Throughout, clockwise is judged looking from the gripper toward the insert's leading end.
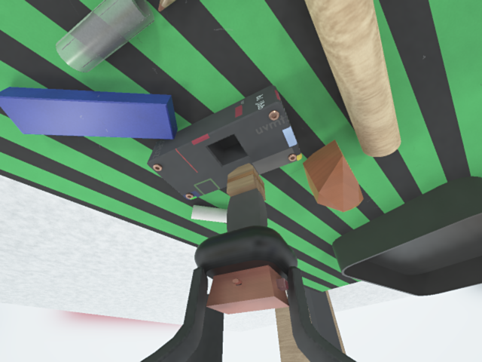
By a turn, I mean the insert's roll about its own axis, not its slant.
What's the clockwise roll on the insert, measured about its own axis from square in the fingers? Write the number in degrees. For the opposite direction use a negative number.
-27
